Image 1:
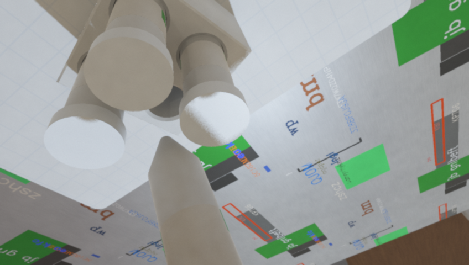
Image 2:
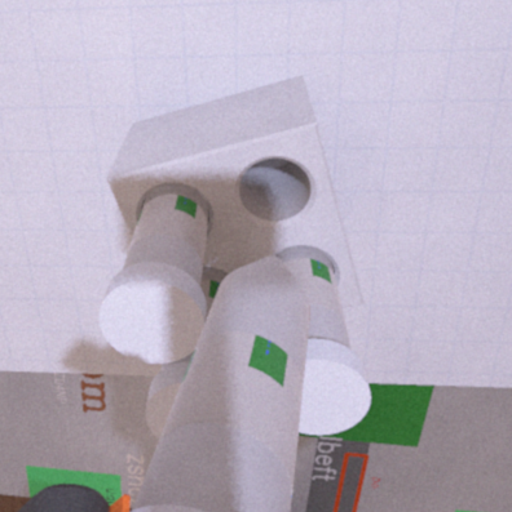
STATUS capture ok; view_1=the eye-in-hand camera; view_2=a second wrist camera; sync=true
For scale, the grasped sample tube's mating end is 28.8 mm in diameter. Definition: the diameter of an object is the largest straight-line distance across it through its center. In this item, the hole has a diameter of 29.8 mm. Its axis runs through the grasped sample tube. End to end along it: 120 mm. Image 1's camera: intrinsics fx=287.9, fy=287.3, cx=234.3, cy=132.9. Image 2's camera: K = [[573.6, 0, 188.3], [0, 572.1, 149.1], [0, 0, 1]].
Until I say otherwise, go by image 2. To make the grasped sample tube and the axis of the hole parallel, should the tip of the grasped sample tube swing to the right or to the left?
Left
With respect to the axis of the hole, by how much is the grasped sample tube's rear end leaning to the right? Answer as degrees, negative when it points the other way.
-9
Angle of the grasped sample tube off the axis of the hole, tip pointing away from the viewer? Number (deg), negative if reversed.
+7
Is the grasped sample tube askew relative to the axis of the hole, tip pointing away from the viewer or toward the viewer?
Away
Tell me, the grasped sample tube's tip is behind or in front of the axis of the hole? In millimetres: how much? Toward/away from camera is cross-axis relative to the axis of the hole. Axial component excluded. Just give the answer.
3.9 mm behind
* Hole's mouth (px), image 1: (166, 103)
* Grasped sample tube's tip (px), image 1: (165, 140)
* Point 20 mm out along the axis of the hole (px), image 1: (166, 120)
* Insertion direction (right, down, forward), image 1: [-0.18, -0.66, 0.73]
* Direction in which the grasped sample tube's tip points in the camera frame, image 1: [-0.37, -0.63, 0.68]
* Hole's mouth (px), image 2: (274, 192)
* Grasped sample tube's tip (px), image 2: (272, 265)
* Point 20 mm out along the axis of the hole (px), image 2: (277, 217)
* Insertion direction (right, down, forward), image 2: [0.09, -0.41, 0.91]
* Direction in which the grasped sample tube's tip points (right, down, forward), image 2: [0.25, -0.30, 0.92]
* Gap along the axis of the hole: 44.6 mm
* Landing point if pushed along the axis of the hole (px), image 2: (268, 201)
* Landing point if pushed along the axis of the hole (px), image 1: (165, 97)
